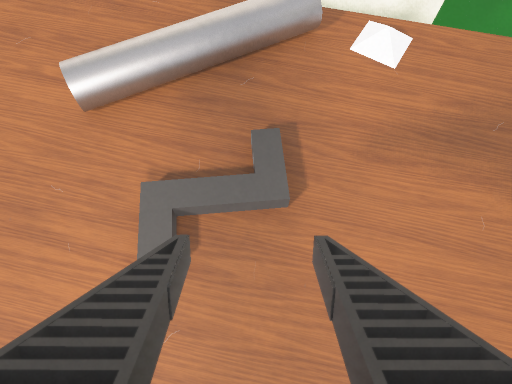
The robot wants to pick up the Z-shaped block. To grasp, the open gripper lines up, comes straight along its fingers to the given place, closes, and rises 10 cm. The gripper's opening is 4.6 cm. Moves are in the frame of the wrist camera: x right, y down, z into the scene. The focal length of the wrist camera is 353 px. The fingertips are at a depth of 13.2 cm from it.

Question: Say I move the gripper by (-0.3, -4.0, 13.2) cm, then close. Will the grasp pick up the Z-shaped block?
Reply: No.

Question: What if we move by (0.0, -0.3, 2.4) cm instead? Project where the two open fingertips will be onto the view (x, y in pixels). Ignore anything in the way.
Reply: (200, 232) and (304, 233)

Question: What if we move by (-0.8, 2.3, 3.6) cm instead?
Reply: (186, 285) and (283, 285)

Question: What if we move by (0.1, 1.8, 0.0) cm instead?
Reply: (193, 295) and (315, 296)
